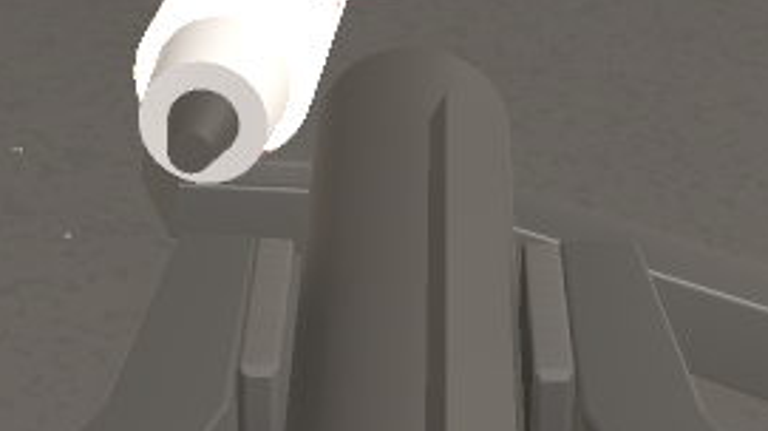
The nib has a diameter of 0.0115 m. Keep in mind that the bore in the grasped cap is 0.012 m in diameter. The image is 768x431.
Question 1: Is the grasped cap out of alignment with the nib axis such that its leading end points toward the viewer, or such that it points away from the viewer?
toward

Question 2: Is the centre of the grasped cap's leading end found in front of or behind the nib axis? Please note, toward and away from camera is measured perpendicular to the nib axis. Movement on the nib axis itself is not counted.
in front
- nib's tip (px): (189, 153)
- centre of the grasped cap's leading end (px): (412, 132)
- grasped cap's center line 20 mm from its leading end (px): (409, 274)
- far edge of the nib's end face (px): (183, 172)
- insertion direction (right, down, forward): [0.05, -0.40, 0.91]
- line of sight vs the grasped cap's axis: 28.7°
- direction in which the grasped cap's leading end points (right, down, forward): [-0.02, -0.51, 0.86]
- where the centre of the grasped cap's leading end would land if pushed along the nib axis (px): (414, 126)
